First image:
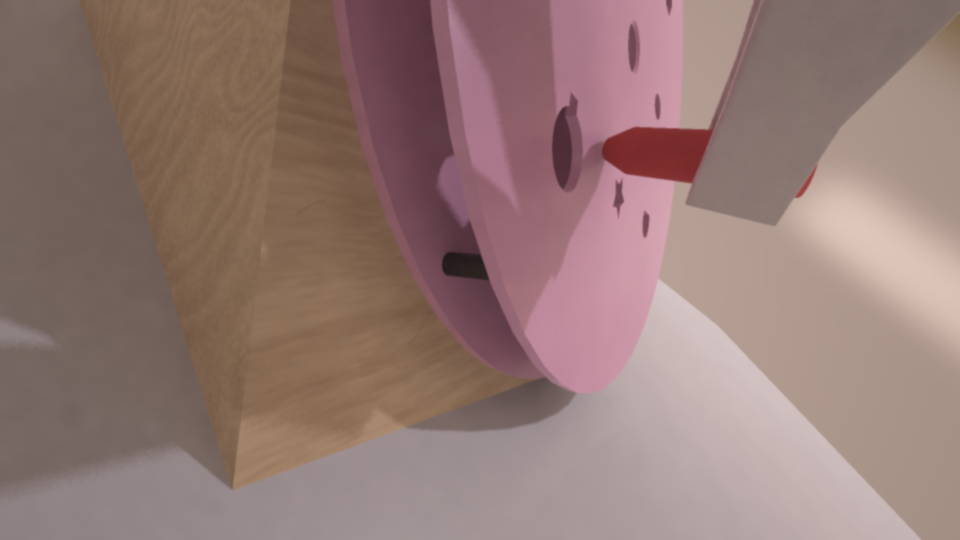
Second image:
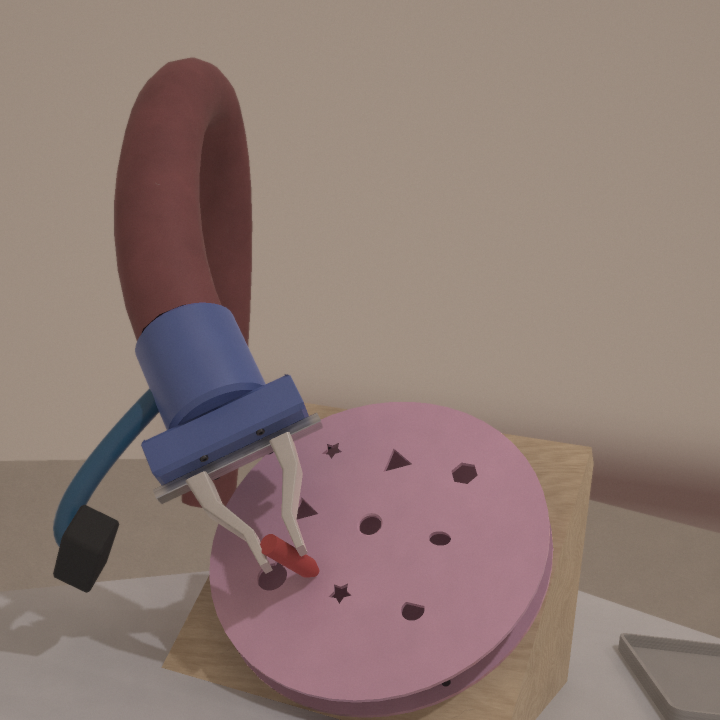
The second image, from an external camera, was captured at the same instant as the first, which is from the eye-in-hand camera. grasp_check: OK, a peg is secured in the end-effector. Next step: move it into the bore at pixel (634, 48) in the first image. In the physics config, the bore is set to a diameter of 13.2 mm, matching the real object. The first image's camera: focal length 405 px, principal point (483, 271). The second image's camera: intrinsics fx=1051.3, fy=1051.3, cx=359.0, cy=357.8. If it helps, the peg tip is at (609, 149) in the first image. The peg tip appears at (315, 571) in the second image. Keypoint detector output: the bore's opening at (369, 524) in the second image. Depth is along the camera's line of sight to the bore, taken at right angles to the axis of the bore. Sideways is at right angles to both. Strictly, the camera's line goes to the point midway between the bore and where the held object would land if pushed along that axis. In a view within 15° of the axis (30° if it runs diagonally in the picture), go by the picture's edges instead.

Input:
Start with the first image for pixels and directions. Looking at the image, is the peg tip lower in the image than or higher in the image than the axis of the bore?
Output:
Lower
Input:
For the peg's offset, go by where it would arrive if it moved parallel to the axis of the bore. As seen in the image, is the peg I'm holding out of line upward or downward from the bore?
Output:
downward
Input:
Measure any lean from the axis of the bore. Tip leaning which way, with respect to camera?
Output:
Away from the camera.
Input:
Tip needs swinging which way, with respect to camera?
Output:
Toward the camera.
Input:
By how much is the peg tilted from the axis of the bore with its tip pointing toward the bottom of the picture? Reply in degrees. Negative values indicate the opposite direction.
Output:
-5
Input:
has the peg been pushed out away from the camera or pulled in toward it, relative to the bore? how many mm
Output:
pulled in toward the camera, 33.3 mm
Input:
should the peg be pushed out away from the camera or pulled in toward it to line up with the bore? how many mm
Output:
pushed out away from the camera, 33.3 mm
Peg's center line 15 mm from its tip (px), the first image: (663, 153)
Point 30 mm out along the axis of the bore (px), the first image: (752, 23)
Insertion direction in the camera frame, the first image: [-0.84, -0.08, 0.53]
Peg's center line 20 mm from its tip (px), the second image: (293, 559)
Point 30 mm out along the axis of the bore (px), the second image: (357, 493)
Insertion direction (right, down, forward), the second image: [0.23, 0.67, 0.71]
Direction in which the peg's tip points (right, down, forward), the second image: [0.55, 0.48, 0.69]
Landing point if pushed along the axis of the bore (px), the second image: (315, 572)
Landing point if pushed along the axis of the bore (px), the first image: (604, 149)
